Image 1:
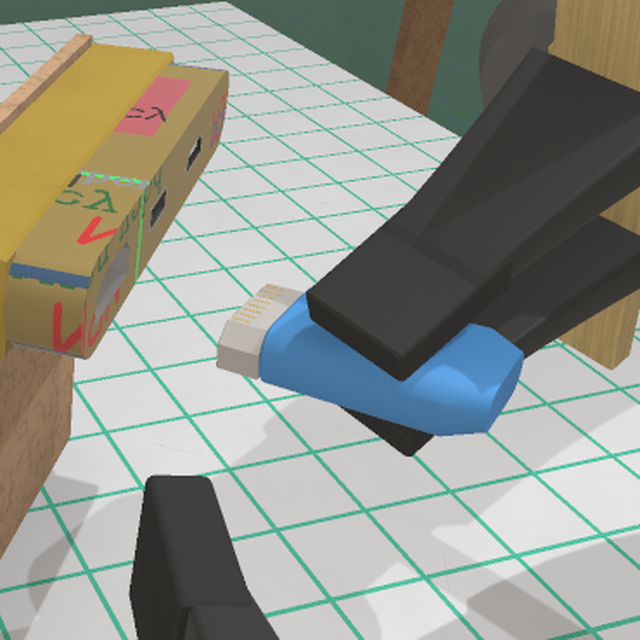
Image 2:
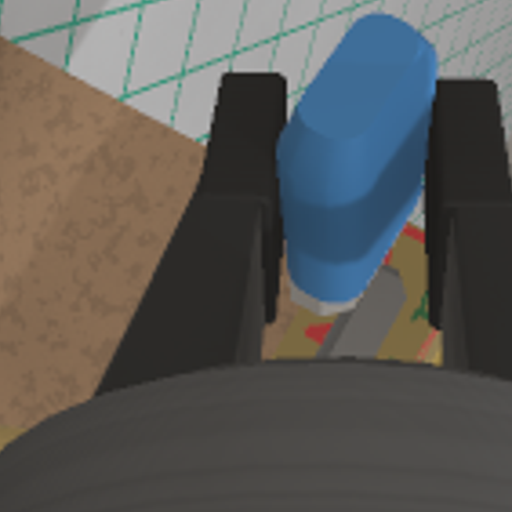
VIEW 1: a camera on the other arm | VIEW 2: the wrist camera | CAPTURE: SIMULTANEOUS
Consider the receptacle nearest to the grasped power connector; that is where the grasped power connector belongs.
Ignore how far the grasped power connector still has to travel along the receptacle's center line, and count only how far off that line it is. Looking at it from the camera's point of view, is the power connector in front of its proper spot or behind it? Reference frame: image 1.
front

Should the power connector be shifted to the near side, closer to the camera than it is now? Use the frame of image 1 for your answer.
No

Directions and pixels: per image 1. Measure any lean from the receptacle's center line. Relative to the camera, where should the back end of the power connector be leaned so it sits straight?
Away from the camera

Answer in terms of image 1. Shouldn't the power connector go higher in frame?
Yes

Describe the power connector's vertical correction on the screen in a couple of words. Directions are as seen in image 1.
Move it up

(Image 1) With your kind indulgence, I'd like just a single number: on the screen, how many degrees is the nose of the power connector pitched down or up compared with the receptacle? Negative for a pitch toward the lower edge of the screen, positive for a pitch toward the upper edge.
+4.2°
